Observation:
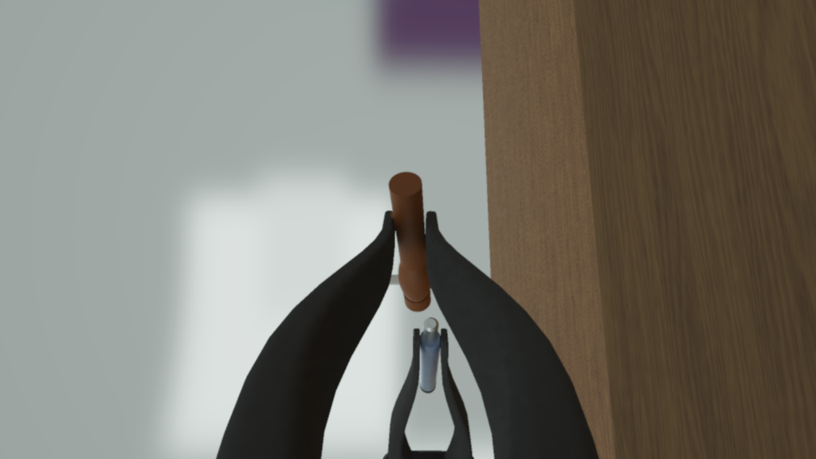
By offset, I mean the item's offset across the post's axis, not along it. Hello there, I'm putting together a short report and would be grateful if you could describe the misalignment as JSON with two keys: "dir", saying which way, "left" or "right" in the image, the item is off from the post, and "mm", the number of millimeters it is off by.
{"dir": "left", "mm": 6.5}
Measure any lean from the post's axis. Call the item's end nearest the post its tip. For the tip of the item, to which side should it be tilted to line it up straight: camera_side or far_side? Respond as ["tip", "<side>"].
["tip", "far_side"]
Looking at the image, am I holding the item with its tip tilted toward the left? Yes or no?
No
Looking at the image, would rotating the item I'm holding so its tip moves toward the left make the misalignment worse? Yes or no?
No
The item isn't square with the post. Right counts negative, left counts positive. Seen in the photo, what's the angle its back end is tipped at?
3°
